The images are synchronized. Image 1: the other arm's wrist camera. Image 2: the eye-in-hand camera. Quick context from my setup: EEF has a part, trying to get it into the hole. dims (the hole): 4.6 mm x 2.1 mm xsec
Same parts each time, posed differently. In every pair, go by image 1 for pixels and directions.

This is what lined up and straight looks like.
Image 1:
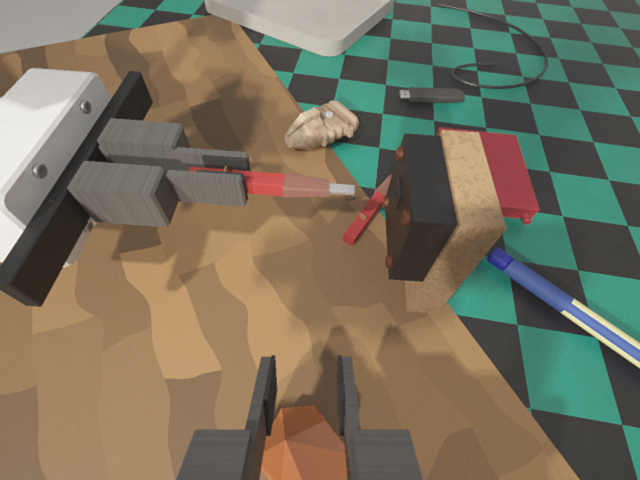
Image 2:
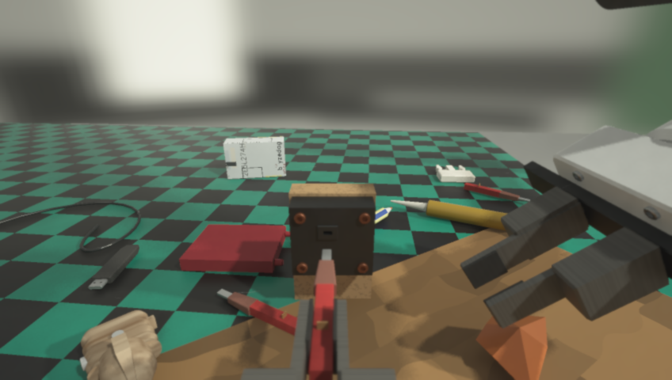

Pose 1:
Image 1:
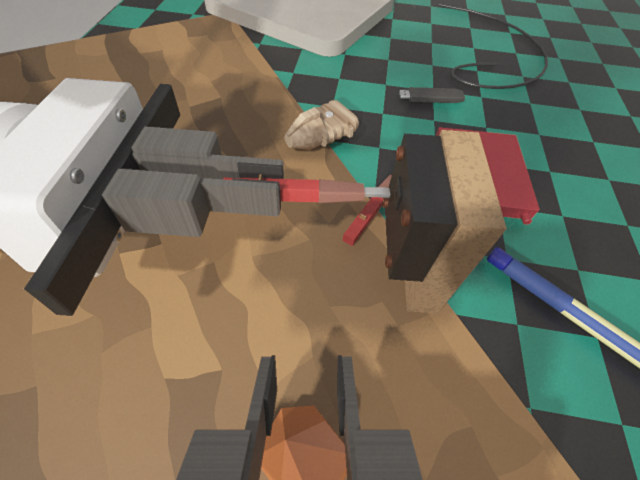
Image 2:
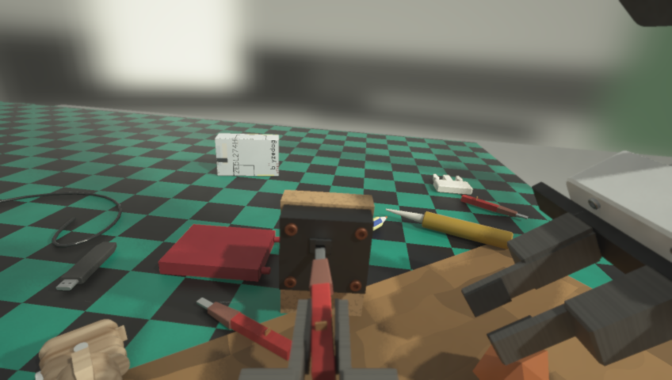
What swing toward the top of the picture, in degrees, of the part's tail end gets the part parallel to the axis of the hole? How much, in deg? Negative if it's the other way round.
3
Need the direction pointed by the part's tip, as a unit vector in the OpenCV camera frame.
[1.00, 0.02, 0.02]

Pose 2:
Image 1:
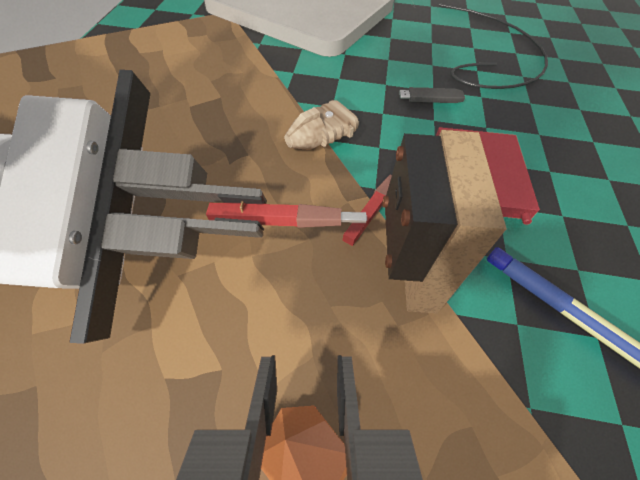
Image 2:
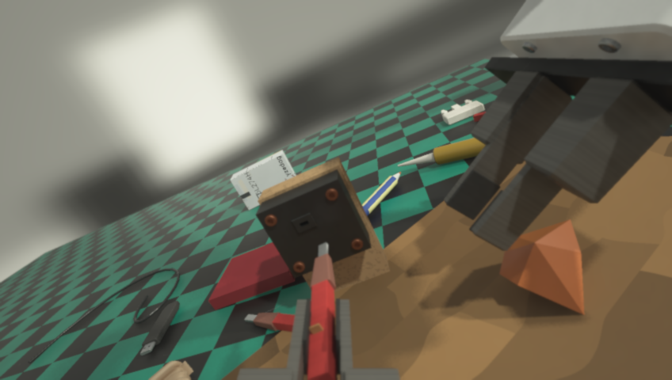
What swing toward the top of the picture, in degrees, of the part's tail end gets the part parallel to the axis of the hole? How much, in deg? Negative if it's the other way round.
3
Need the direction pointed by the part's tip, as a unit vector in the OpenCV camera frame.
[1.00, 0.03, -0.07]

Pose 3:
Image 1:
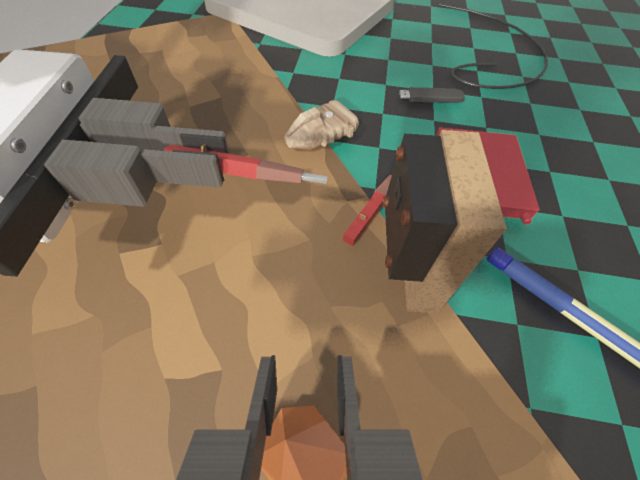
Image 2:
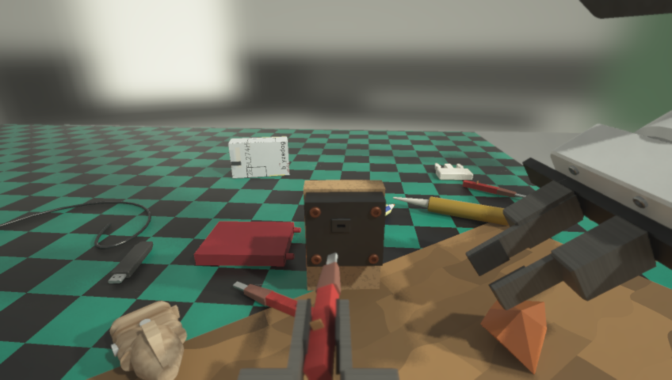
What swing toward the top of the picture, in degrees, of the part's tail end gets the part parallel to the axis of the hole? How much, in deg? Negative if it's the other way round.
-5
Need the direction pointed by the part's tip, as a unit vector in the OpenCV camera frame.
[0.99, 0.16, 0.00]
